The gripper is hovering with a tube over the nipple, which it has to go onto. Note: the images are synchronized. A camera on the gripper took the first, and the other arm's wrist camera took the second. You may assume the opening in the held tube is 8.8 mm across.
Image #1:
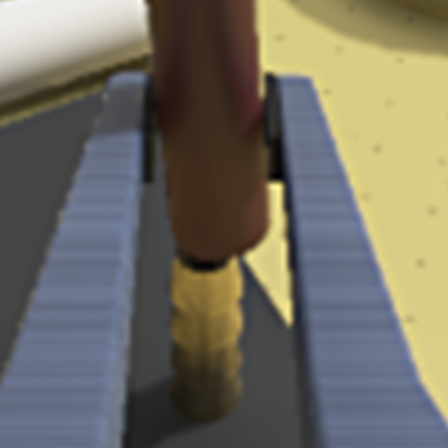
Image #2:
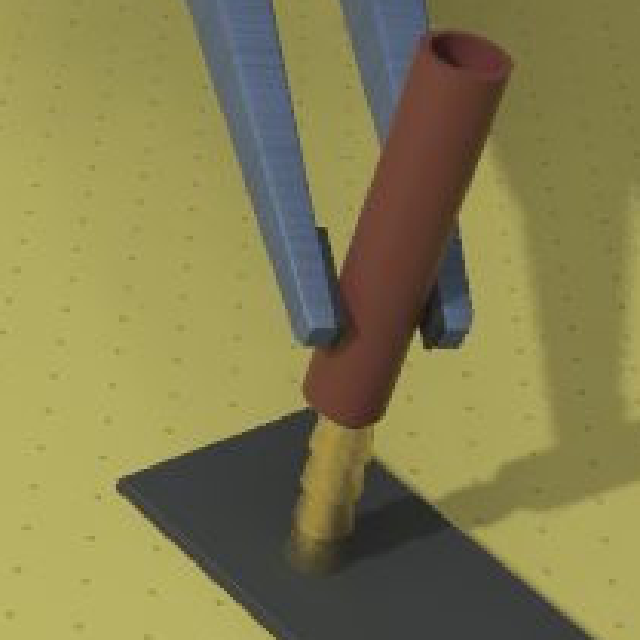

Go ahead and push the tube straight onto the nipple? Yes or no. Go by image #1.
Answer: No. Swing the tube's rear end 4.0° right and 2.2° to the near side, pivoting on its leading end. Shift the tube 1.8 mm left and 1.1 mm to the near side. Then guide it straight on.
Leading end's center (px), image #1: (221, 223)
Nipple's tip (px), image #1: (205, 250)
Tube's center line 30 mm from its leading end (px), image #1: (201, 12)
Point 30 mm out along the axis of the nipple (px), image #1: (204, 50)
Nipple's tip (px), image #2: (349, 413)
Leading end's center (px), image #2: (343, 399)
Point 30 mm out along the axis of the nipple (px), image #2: (397, 221)
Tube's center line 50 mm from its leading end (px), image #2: (460, 70)
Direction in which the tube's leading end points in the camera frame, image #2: [-0.18, 0.79, 0.59]
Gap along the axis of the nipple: 3.1 mm
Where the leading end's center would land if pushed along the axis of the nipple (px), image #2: (338, 418)
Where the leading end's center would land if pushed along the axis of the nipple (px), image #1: (221, 242)
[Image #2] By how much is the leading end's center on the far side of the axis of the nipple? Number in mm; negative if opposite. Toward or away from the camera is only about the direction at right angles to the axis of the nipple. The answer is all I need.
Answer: -1.8
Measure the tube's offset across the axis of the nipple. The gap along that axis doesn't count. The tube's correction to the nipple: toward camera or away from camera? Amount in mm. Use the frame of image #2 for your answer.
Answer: Away from camera, 1.8 mm.
